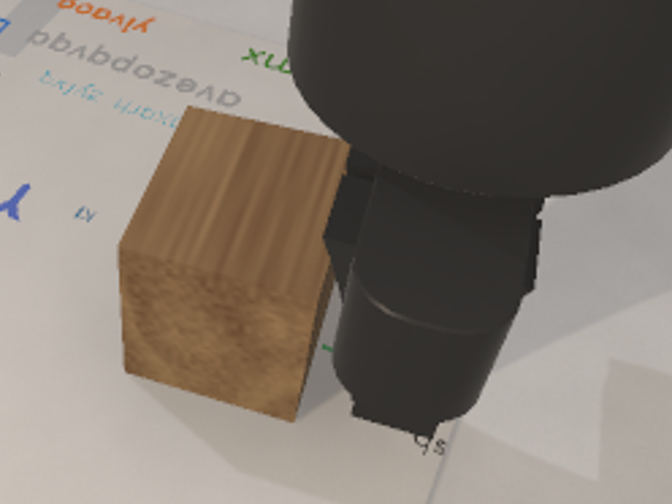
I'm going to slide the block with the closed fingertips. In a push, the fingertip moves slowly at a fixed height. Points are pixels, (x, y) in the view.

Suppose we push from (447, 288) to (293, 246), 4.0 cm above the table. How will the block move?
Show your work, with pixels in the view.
In the view, it goes mostly left.
The center of mass is at (240, 262). Projected to the push's height, it's at (243, 230).
The push's line passes through the center of mass.
Pushing left, through the center of mass, slides it with almost no turn.
Answer: It slides along with almost no turn.
